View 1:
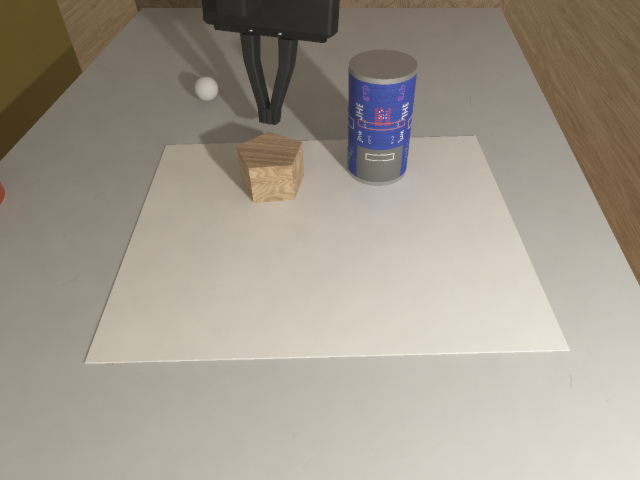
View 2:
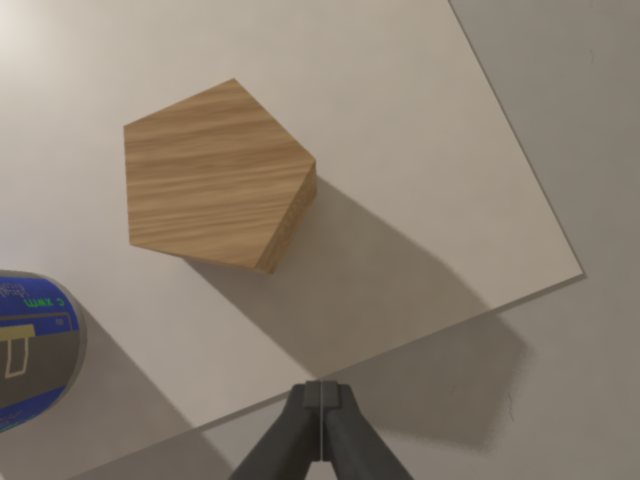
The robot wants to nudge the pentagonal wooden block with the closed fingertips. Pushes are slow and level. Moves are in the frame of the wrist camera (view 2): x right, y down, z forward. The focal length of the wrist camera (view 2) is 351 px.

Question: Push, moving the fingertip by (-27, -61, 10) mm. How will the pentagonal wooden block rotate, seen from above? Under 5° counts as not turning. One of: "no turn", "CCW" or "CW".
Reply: no turn

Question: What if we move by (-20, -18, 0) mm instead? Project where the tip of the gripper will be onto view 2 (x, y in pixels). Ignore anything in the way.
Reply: (265, 354)

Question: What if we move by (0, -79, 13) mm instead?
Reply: (321, 193)
